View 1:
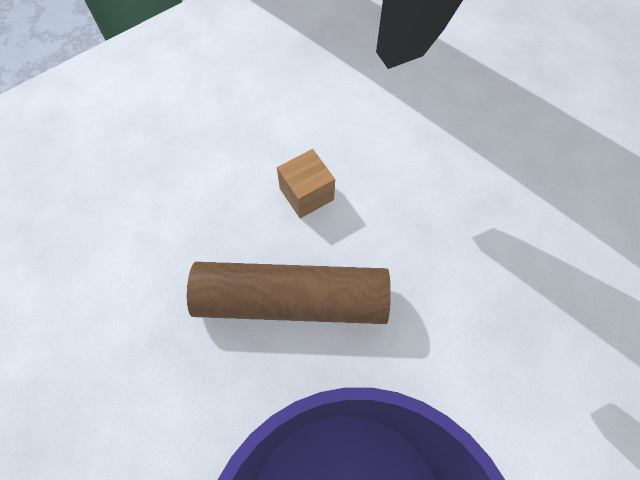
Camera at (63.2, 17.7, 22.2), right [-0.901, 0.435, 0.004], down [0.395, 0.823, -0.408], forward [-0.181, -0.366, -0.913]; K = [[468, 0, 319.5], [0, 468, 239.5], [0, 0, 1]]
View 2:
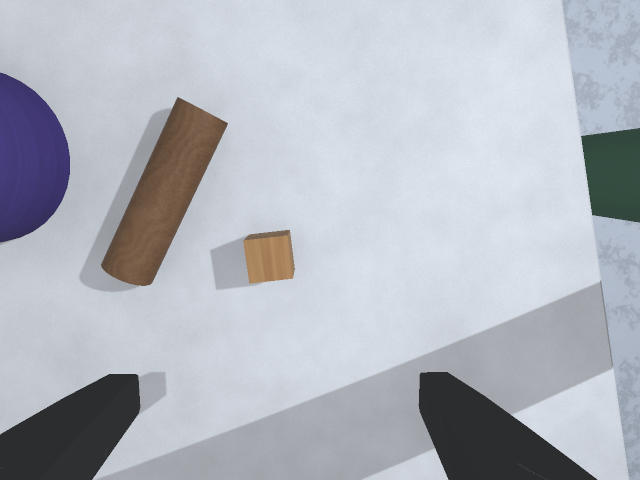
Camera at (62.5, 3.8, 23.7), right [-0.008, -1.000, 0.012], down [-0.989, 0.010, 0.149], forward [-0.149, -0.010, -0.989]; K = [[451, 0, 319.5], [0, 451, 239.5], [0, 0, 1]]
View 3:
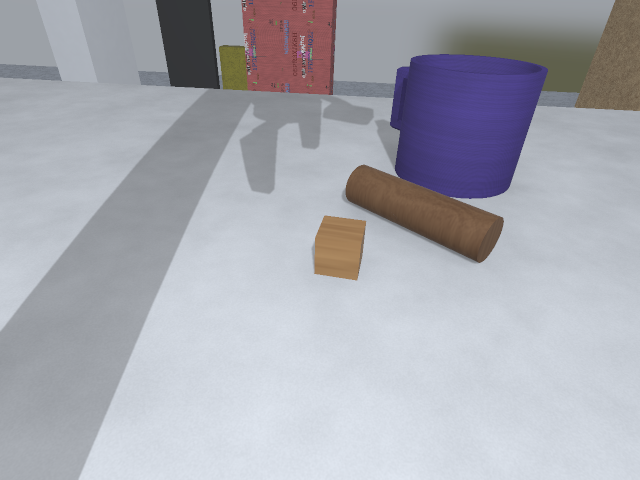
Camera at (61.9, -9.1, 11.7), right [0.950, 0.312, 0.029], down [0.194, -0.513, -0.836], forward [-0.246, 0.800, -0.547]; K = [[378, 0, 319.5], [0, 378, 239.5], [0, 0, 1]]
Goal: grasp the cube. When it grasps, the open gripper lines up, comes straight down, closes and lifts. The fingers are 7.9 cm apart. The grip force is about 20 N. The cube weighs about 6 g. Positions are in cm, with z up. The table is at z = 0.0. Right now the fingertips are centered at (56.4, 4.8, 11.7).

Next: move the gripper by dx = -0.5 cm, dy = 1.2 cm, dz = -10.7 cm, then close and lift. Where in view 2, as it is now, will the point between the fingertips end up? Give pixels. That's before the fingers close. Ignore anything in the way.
(273, 300)

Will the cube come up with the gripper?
No
